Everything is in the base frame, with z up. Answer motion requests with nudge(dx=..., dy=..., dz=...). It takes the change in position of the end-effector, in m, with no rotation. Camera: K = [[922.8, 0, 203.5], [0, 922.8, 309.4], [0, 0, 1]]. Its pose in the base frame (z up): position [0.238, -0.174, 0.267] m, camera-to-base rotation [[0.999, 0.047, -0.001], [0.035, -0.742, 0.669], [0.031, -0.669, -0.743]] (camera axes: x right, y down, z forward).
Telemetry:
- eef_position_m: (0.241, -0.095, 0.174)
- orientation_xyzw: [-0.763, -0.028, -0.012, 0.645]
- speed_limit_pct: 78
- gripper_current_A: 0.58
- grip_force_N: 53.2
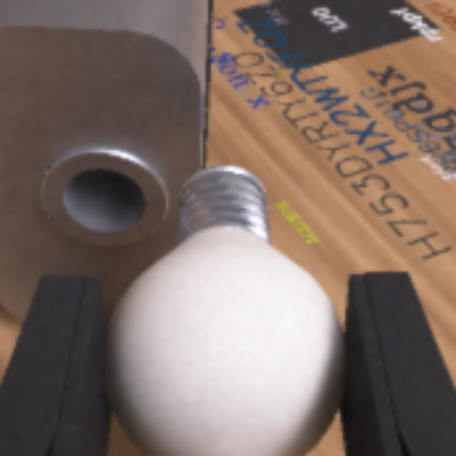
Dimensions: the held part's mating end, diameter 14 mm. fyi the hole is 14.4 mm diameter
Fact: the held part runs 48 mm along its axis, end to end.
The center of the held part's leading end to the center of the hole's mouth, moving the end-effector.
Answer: nudge(dx=-0.020, dy=0.013, dz=-0.013)
